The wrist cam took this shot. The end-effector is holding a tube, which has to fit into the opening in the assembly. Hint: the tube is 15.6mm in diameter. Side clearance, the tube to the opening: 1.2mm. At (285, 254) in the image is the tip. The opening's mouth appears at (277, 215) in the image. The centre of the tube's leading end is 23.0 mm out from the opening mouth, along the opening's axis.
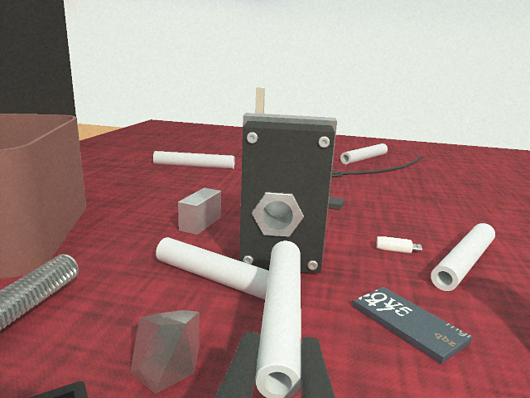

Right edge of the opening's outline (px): (292, 217)
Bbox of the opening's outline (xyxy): [262, 201, 292, 229]
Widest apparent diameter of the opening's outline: 31 px
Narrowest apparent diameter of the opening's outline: 28 px
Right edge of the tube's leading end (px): (300, 255)
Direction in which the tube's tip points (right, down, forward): [0.07, -0.33, 0.94]
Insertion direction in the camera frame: [0.08, -0.33, 0.94]
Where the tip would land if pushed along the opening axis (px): (286, 236)
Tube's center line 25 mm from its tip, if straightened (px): (284, 277)

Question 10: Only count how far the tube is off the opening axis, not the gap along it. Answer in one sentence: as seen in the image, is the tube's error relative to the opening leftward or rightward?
Its error is rightward.

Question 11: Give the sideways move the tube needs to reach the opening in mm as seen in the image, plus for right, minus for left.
-6.7 mm

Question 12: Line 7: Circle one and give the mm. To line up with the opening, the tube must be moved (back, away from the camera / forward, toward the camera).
Forward, toward the camera, 12.7 mm

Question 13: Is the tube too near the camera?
No
